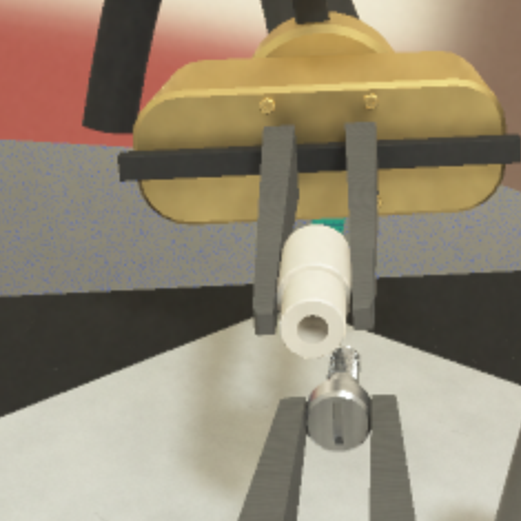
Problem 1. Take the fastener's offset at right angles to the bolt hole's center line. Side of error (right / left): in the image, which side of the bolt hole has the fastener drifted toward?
Right

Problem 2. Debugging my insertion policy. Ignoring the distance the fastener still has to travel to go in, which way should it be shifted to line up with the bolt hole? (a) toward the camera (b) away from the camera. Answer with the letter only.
a

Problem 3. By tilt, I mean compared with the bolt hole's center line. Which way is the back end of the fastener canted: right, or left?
It's canted left.

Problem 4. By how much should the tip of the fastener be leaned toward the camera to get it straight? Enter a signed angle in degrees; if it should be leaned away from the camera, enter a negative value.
3°

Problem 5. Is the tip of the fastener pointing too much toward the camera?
No
